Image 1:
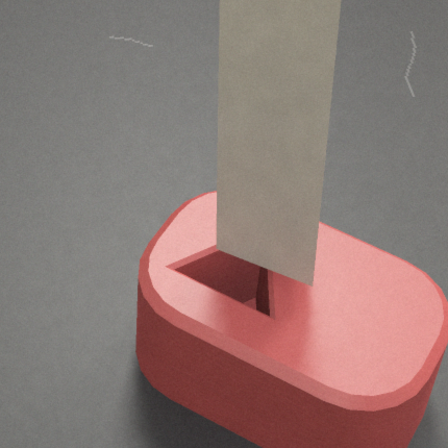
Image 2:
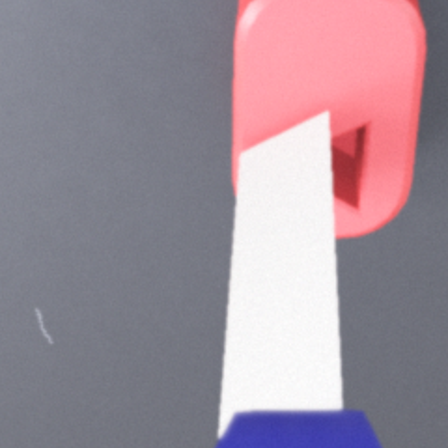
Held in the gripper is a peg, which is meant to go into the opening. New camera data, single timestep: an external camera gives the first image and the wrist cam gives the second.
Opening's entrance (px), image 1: (236,268)
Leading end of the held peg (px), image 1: (276,246)
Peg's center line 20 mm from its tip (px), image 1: (282,162)
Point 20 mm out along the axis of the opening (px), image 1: (246,187)
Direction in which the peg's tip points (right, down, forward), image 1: [0.00, 0.71, 0.70]
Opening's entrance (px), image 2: (333,169)
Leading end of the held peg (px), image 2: (298,153)
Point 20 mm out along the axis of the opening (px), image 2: (337,234)
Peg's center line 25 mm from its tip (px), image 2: (298,243)
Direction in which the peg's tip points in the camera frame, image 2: [0.00, -0.55, 0.83]
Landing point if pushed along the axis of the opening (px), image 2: (298,149)
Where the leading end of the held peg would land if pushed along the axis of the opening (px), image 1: (275,252)
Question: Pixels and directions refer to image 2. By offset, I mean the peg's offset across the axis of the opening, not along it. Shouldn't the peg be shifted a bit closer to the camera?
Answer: No
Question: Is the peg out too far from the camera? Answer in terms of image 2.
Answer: No
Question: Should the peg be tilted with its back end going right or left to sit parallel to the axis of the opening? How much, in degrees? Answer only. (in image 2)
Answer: 0 degrees
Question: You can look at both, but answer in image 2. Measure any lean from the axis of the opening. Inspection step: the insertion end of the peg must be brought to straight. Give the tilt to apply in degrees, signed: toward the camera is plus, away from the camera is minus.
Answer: -3°
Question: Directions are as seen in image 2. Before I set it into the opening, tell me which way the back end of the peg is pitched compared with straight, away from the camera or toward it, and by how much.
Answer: Away from the camera by 3°
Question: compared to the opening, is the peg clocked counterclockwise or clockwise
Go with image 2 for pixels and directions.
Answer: counterclockwise
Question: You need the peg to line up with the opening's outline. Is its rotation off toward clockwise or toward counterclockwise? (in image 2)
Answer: It's off toward counterclockwise.
